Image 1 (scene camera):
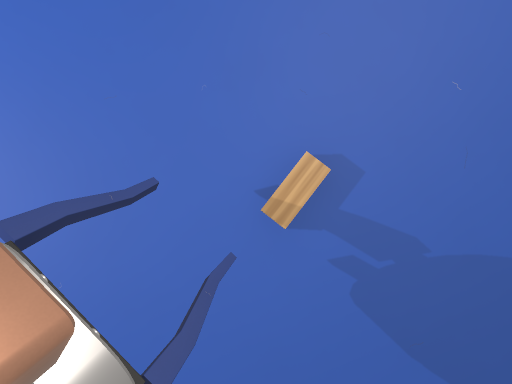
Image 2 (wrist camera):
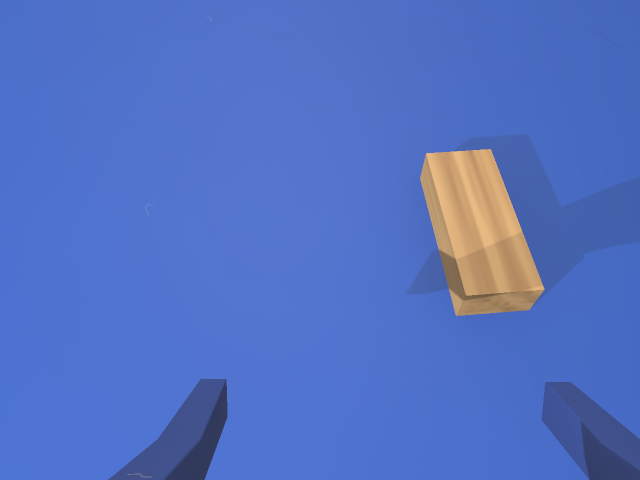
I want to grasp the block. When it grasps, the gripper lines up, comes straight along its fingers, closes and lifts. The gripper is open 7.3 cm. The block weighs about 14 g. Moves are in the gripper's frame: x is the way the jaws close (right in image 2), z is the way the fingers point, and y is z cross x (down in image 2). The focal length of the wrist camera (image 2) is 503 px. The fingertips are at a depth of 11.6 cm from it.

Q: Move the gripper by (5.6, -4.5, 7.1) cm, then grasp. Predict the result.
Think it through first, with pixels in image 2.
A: Open fingertips: (421, 182) and (629, 184)
Their height above the table: 2.2 cm
Way in: clear.
Between the pads: nothing. They close 0.5 cm short of it.
Answer: The fingers miss it, and close on air.
